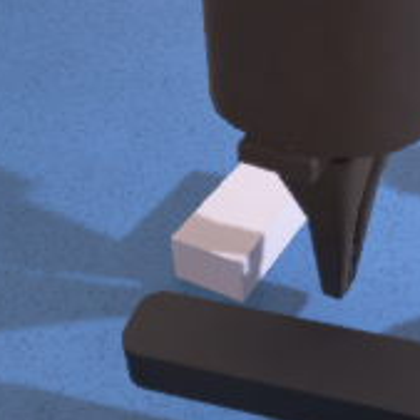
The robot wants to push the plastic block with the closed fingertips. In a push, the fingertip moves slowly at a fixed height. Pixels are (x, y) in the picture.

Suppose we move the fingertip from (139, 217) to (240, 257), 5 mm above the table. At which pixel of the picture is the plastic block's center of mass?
(251, 217)

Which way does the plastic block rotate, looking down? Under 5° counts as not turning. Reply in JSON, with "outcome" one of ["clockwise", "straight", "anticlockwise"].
{"outcome": "anticlockwise"}
